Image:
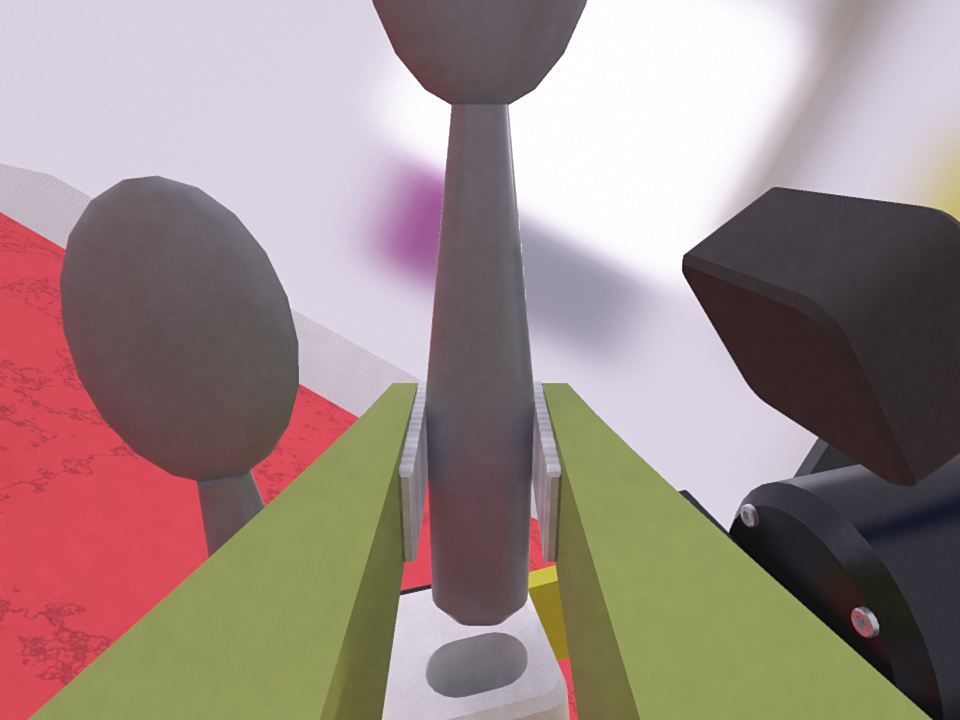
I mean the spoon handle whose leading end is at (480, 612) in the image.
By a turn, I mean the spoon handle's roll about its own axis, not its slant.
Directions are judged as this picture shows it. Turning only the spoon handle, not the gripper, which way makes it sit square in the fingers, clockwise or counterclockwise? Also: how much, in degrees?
0°
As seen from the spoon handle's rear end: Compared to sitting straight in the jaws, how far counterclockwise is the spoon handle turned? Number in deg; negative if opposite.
0
